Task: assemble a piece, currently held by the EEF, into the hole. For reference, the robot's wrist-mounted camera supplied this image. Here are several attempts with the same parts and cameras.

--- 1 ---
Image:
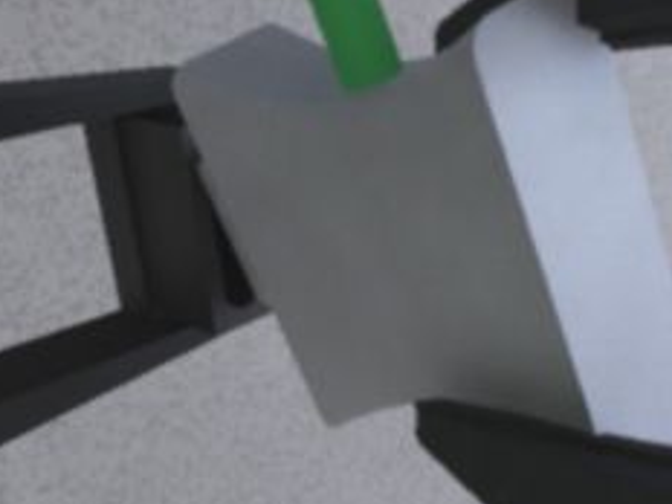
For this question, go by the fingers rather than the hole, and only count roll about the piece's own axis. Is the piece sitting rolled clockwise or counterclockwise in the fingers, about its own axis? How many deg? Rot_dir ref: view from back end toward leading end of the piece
Counterclockwise, 31°

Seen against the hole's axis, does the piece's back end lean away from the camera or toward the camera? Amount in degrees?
Toward, 3°
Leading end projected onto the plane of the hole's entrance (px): (231, 225)

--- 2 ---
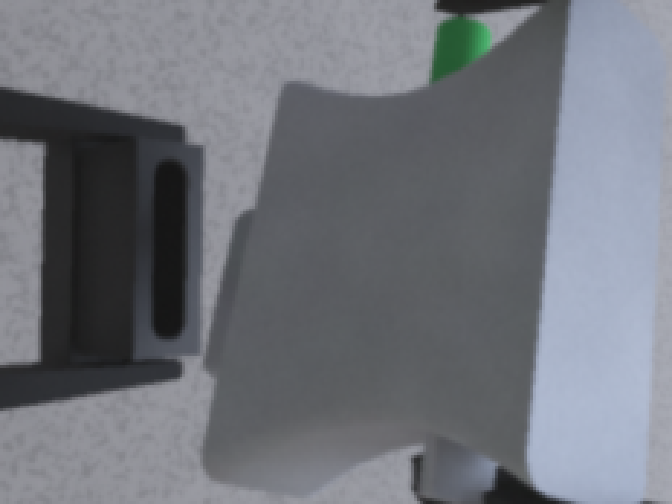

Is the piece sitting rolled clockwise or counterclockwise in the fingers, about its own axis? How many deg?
Clockwise, 18°

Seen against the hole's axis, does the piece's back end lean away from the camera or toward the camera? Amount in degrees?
Away, 1°
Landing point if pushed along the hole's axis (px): (192, 293)

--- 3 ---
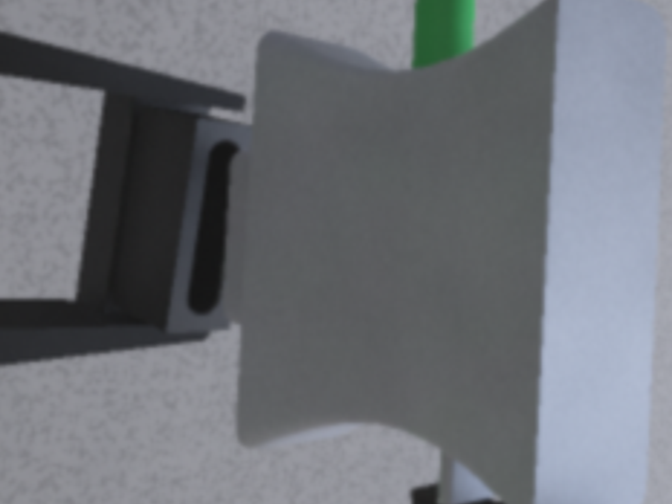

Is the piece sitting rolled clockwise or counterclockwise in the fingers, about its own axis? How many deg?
0°
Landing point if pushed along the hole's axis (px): (213, 226)
